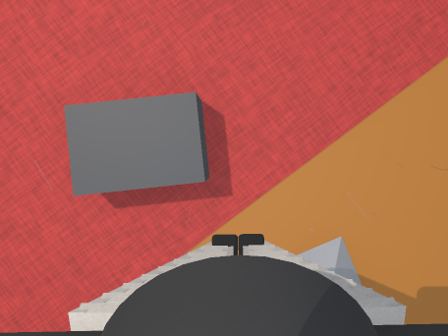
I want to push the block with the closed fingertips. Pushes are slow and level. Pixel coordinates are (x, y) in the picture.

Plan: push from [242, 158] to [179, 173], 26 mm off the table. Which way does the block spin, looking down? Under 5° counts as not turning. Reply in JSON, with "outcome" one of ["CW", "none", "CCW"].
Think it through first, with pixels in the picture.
In the picture, it goes mostly left.
The center of mass is at [142, 144].
The push's line passes below the center of mass.
Pushing left, below the center of mass, turns it clockwise.
Answer: {"outcome": "CW"}
